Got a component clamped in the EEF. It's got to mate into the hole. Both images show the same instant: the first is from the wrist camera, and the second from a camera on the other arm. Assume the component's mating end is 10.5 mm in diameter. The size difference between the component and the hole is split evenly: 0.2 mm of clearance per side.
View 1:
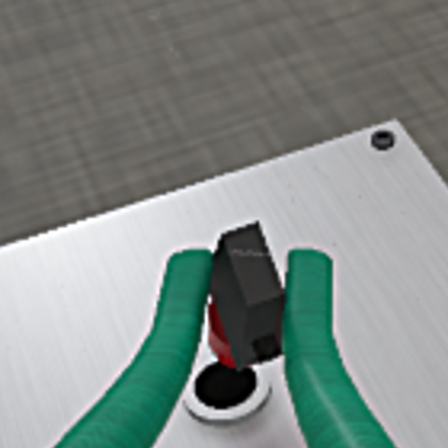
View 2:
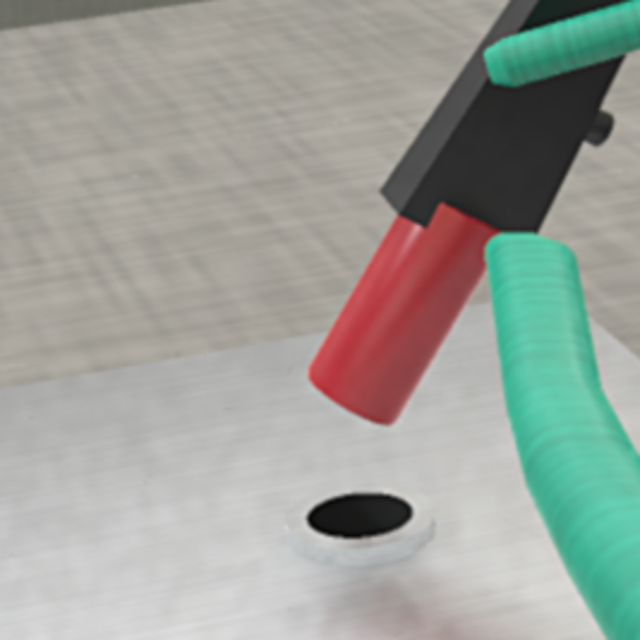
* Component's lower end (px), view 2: x=350, y=398
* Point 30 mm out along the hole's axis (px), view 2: x=336, y=233
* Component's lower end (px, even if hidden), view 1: x=240, y=336
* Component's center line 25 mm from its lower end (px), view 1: x=244, y=310
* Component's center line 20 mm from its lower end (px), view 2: x=450, y=229
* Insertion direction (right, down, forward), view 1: [0.07, 0.72, 0.69]
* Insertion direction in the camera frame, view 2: [0.08, 0.95, 0.31]
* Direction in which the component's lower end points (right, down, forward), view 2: [-0.49, 0.85, 0.18]
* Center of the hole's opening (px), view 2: x=359, y=515

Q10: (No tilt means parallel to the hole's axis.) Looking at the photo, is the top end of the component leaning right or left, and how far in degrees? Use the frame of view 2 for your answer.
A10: Right, 34.1°

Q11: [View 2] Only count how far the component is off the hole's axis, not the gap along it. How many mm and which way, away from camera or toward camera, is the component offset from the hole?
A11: 3.9 mm away from the camera.

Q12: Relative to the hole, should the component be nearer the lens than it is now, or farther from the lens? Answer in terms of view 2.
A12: Nearer
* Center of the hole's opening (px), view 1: x=225, y=383
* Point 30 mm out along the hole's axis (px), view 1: x=198, y=256
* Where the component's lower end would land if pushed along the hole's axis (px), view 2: x=358, y=498
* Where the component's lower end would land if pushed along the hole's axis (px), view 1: x=248, y=380

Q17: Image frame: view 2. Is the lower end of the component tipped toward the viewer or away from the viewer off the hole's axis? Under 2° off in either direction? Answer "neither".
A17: Toward
